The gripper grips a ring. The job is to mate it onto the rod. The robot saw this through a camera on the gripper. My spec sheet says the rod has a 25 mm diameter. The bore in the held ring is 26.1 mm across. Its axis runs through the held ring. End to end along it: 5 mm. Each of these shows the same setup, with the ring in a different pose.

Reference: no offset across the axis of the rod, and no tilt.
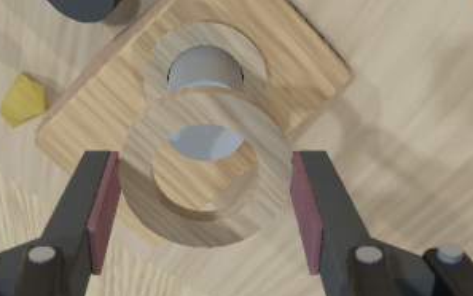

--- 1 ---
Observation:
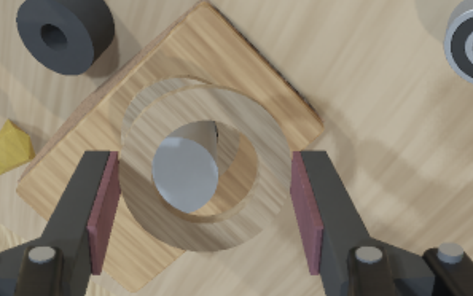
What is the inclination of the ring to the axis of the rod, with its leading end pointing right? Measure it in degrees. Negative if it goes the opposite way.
-3

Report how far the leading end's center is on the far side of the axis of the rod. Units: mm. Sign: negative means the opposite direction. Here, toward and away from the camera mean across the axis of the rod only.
-15.5

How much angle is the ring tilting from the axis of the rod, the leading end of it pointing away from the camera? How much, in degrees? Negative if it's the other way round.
4

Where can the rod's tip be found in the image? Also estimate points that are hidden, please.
[175, 176]

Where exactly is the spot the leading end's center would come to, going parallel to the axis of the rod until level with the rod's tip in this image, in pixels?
[204, 128]

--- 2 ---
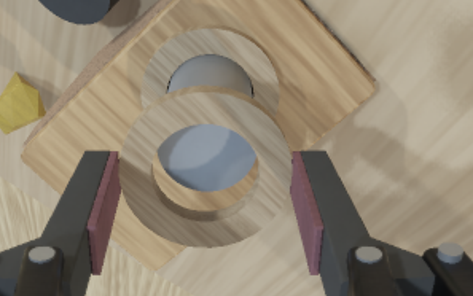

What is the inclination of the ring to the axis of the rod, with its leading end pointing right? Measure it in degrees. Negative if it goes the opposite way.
-2

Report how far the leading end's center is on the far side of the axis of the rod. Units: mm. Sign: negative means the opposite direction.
3.4

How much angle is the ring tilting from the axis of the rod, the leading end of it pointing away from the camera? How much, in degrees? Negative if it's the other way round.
1

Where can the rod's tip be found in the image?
[206, 147]

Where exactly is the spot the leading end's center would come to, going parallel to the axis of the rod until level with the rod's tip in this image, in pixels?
[205, 159]

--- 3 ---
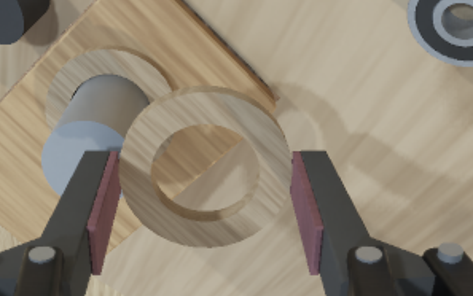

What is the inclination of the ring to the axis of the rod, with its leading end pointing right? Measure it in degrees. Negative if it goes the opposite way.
-1

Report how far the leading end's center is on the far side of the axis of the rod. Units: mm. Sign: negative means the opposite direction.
-10.7

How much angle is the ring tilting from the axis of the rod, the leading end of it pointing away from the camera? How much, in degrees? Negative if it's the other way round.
1

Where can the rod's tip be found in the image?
[87, 165]

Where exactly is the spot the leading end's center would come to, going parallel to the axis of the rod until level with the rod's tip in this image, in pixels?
[205, 156]

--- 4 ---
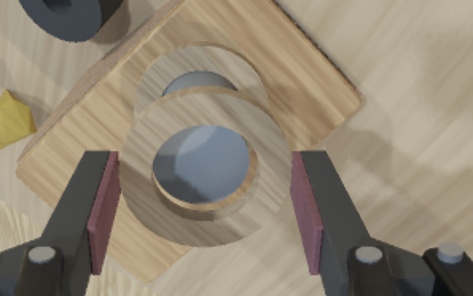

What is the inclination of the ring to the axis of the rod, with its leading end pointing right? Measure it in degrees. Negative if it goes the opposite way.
-3

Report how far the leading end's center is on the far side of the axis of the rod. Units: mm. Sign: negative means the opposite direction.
-1.9

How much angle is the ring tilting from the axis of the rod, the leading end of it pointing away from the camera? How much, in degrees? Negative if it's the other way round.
-1

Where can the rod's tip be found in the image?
[200, 161]

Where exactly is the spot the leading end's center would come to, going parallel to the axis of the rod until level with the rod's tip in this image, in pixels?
[204, 155]

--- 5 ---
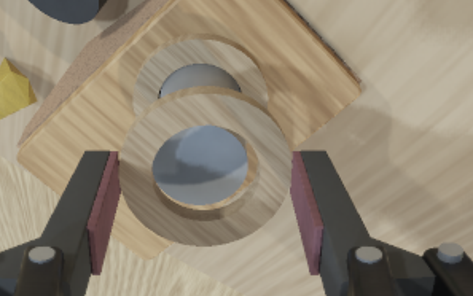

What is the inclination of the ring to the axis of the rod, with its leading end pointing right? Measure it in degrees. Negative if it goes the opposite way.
-3

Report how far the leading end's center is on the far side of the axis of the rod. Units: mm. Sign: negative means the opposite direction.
-4.6

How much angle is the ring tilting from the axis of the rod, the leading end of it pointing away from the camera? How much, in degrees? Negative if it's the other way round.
5

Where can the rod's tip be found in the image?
[199, 166]

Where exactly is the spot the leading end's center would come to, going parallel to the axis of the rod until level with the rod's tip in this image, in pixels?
[204, 150]

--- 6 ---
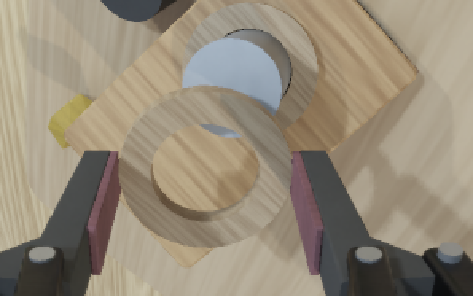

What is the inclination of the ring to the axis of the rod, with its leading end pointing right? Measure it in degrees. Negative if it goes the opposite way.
-11

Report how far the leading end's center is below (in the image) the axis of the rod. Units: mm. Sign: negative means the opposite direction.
18.2

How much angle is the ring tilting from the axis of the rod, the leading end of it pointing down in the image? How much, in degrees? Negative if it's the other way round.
-10

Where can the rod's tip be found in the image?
[231, 88]

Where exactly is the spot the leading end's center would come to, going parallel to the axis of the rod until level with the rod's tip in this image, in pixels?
[209, 159]

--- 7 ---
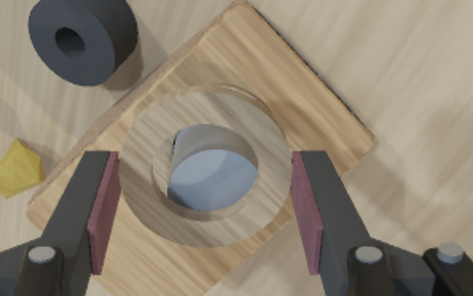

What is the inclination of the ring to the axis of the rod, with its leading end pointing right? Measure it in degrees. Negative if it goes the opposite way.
0

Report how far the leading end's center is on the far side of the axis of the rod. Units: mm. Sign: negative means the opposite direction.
-9.2

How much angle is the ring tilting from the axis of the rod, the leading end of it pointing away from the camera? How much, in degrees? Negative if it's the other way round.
-6

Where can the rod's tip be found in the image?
[216, 196]

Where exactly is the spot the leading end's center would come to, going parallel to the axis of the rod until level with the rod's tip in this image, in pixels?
[205, 161]
